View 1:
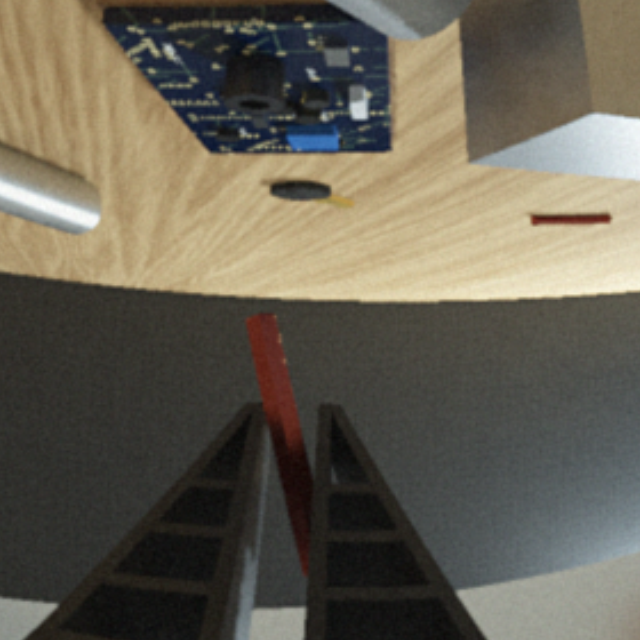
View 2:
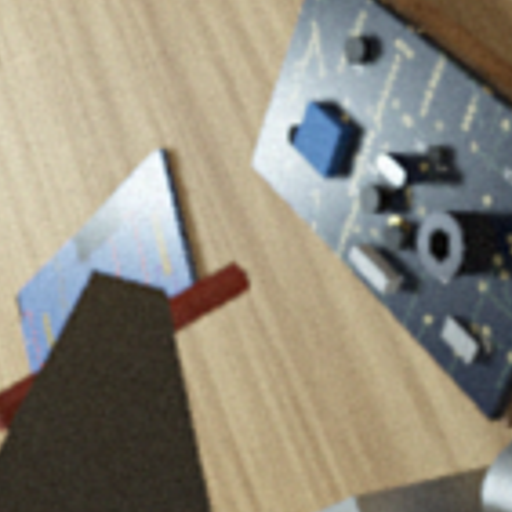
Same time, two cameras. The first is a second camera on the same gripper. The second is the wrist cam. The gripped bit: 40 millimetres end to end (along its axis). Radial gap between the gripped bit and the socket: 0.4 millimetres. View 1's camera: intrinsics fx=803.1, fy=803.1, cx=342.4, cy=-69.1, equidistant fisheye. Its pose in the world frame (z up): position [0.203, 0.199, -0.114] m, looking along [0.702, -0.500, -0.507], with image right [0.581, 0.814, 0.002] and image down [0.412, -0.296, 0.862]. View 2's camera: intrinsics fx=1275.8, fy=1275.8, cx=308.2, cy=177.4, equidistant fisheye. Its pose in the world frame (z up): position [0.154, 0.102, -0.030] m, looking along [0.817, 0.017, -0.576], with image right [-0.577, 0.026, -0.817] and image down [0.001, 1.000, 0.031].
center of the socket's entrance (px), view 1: [253, 104]
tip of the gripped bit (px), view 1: [260, 318]
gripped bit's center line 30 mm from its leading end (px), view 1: [304, 509]
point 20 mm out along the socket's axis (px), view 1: [249, 226]
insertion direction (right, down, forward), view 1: [0.00, -0.86, 0.51]
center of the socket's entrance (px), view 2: [439, 245]
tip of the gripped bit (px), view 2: [240, 277]
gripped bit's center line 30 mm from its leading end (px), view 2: [58, 380]
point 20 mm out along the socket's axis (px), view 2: [330, 254]
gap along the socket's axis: 3.45 cm
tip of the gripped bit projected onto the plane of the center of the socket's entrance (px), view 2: [436, 259]
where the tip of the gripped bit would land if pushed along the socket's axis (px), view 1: [266, 103]

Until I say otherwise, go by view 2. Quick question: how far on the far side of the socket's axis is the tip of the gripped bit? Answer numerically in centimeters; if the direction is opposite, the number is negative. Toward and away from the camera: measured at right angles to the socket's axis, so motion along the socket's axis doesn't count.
+0.09

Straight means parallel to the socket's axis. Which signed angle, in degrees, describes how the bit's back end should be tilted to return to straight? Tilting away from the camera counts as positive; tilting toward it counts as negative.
+2.9°

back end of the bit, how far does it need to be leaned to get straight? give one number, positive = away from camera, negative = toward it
+2.9°

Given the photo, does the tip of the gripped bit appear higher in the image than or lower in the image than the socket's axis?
lower

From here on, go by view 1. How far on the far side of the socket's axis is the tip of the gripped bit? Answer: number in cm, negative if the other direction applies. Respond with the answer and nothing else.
-0.09

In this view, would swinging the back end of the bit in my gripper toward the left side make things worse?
No

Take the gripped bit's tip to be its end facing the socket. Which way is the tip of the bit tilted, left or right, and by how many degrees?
Left, 11.7 degrees
